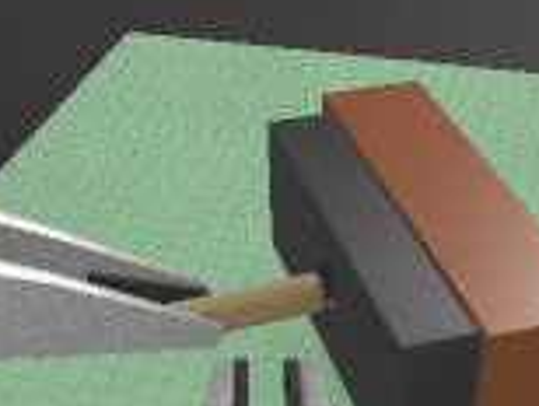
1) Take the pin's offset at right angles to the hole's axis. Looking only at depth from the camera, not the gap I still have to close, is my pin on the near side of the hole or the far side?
It's on the far side.

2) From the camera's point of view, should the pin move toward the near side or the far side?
Toward the near side.

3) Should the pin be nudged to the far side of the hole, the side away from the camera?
No
